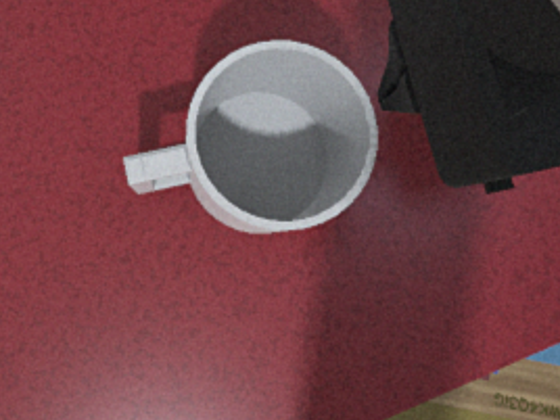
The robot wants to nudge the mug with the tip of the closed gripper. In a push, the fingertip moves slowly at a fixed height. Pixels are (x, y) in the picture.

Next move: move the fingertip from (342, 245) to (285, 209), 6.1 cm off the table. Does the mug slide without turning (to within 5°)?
No
